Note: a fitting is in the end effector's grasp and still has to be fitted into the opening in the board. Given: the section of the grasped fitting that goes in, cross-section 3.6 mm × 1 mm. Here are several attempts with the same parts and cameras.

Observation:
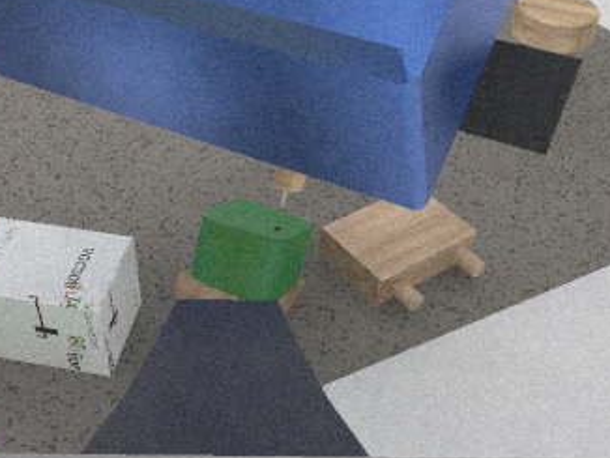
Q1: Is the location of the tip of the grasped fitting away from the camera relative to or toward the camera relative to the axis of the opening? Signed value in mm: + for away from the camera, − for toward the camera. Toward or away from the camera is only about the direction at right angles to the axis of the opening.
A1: 0.0

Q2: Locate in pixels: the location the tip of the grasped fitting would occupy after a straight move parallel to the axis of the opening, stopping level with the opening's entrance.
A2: (277, 228)

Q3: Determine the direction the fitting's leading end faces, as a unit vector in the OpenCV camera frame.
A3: [-0.22, 0.91, 0.35]

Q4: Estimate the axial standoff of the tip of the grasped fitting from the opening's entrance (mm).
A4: 6.8 mm

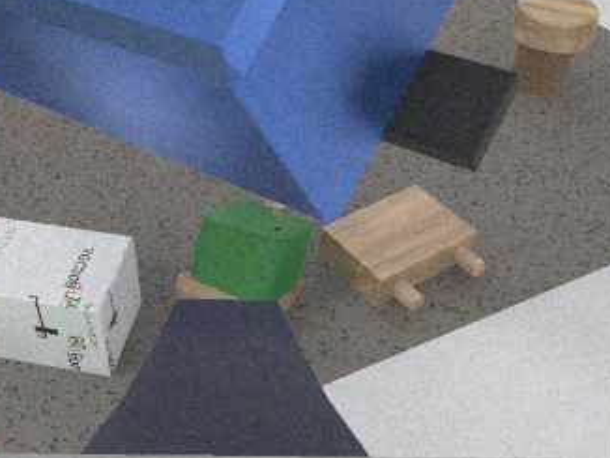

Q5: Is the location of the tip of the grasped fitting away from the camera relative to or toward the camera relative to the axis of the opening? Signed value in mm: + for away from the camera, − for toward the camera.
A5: -3.1

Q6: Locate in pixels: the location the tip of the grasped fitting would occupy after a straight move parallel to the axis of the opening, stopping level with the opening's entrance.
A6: (272, 230)

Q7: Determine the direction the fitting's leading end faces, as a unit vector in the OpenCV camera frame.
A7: [-0.14, 0.91, 0.40]

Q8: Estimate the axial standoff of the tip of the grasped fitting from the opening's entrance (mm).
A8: 2.8 mm

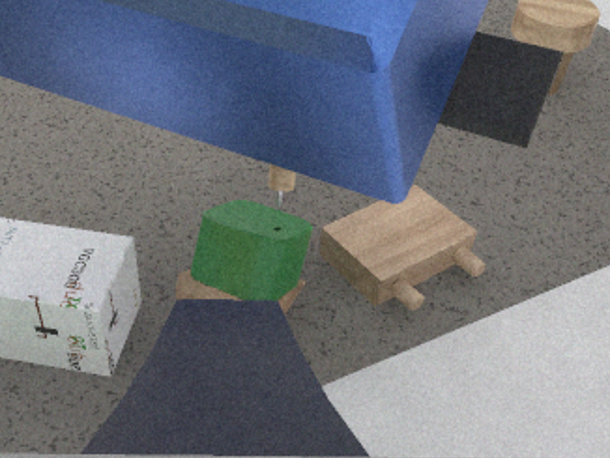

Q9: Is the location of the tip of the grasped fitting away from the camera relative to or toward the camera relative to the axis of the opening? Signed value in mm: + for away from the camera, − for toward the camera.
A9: 0.3

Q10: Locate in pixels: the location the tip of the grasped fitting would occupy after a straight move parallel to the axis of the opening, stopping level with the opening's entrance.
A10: (272, 227)

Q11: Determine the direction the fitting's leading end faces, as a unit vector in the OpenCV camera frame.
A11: [-0.09, 0.90, 0.42]

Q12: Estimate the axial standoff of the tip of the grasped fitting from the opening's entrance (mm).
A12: 7.1 mm

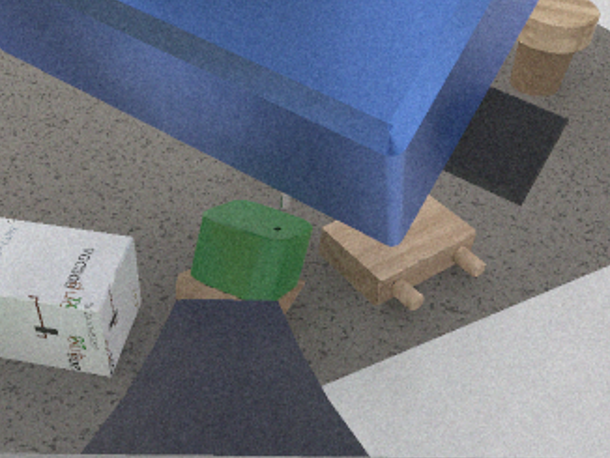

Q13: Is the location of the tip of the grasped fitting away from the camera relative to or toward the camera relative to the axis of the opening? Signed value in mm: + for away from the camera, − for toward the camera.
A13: 1.5

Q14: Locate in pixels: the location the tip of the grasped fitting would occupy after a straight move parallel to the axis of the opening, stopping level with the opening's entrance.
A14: (279, 227)

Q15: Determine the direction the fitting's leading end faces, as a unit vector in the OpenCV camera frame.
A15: [-0.09, 0.96, 0.28]

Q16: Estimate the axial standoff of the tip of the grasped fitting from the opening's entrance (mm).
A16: 6.3 mm

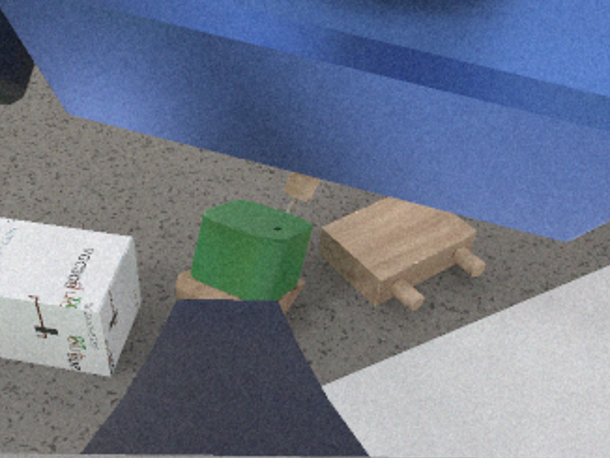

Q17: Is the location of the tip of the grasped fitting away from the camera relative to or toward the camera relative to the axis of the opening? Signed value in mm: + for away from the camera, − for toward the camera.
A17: -4.9

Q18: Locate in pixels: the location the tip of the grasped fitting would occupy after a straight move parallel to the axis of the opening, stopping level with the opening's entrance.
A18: (282, 235)

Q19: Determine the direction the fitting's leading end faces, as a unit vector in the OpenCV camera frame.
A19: [-0.38, 0.84, 0.39]

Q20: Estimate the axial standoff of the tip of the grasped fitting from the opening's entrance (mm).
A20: 7.2 mm

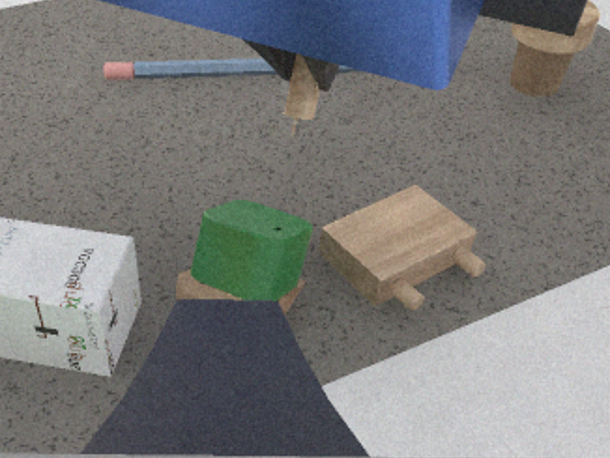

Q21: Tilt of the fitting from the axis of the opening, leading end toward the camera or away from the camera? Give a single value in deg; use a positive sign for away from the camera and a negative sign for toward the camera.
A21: -1

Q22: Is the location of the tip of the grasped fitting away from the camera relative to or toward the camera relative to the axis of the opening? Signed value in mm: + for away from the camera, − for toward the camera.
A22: 0.3

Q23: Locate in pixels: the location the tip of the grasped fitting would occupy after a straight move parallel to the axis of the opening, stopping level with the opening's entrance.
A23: (271, 226)

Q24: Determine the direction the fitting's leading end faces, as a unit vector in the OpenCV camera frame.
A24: [-0.19, 0.92, 0.34]

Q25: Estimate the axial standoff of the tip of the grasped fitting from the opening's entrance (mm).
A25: 27.3 mm

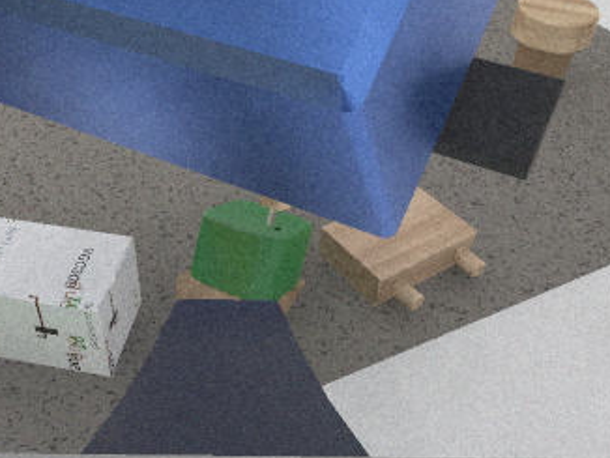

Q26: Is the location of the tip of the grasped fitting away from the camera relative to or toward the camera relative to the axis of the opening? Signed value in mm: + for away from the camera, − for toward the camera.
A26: -8.3

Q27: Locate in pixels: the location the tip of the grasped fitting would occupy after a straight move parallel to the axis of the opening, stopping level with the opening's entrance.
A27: (267, 234)

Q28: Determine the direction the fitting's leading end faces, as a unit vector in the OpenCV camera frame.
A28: [-0.22, 0.91, 0.35]

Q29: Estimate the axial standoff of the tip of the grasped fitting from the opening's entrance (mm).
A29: 3.0 mm
